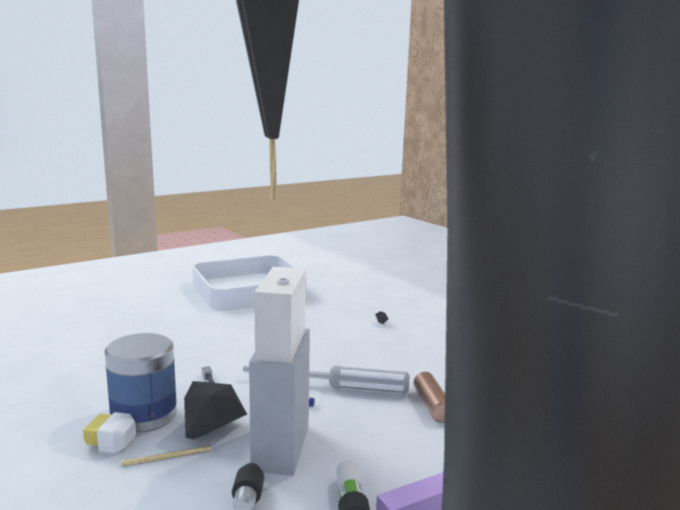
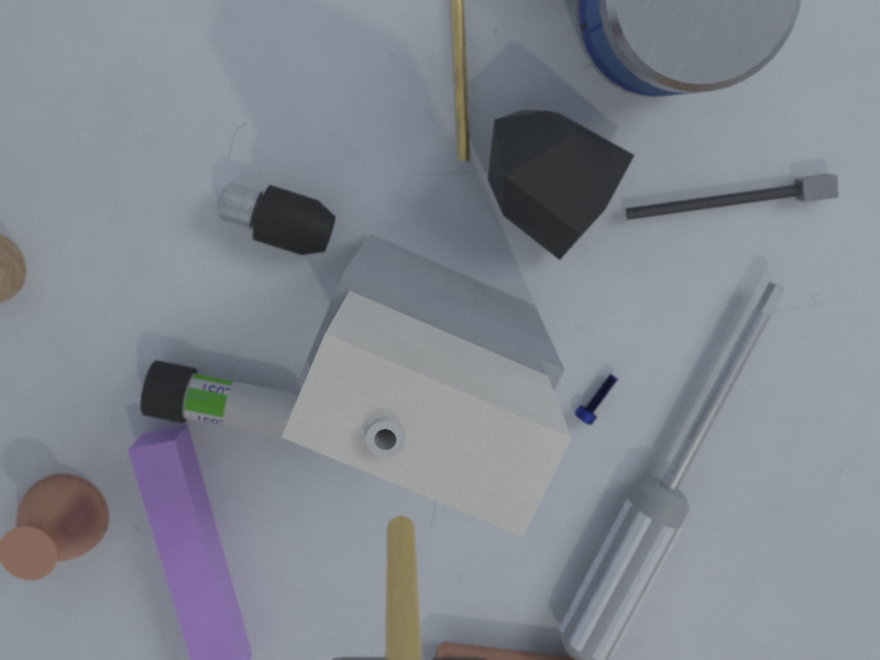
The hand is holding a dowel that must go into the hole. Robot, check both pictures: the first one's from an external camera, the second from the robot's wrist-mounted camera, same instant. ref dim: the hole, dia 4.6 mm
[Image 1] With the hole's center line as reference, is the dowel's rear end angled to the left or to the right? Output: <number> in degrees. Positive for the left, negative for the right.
1
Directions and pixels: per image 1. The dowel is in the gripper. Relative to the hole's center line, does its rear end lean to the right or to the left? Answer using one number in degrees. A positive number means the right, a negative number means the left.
-1
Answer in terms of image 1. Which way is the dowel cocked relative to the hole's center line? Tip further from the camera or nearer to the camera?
nearer
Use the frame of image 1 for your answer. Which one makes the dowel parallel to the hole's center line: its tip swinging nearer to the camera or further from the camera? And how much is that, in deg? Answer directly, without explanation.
3° further
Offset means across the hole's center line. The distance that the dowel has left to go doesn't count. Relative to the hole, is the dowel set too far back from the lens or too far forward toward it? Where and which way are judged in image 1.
Too far back from the lens, 4.8 mm.
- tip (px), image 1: x=273, y=199
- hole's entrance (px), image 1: x=283, y=279
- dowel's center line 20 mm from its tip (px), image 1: x=273, y=168
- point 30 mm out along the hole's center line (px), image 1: x=283, y=236
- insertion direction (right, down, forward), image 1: [-0.03, 0.96, 0.27]
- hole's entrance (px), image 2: x=385, y=439
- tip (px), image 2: x=400, y=528
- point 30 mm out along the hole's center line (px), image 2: x=373, y=497
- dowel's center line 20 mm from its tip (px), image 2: x=402, y=593
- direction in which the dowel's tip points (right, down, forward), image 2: [-0.06, -0.21, 0.98]
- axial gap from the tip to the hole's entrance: 54.0 mm
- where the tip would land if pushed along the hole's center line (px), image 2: x=414, y=415
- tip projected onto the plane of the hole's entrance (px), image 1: x=274, y=277
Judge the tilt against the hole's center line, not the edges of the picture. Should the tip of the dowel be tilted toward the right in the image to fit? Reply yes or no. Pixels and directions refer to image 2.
yes
